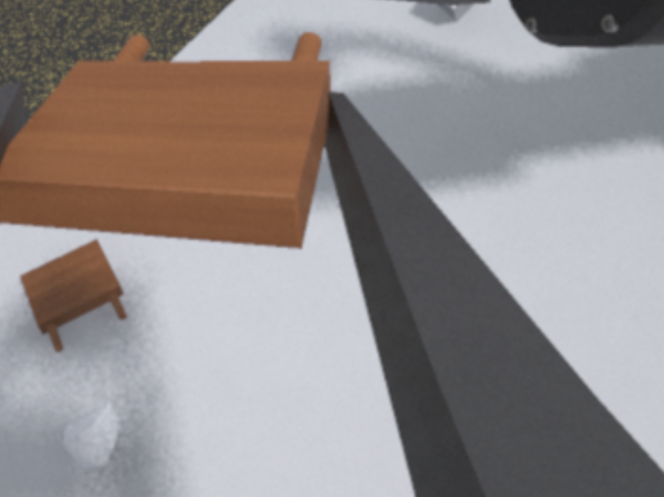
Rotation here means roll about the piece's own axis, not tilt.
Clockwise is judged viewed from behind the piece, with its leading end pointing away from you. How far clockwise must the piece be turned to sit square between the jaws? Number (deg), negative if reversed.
10
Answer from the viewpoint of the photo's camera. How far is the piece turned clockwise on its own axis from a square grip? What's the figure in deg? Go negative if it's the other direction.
-10
